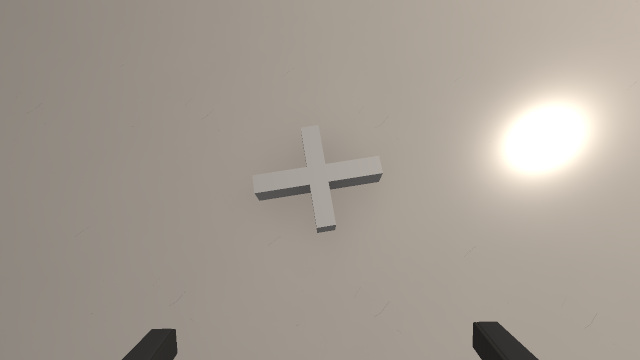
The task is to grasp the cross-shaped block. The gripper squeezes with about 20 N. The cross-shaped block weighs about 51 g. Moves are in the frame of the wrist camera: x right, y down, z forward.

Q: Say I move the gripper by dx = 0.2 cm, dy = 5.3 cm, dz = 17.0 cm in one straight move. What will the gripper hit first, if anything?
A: The table

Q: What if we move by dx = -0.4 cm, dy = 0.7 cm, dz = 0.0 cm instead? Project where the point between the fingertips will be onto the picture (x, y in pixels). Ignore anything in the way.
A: [313, 356]

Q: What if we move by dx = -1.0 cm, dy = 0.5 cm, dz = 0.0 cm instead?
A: [296, 351]
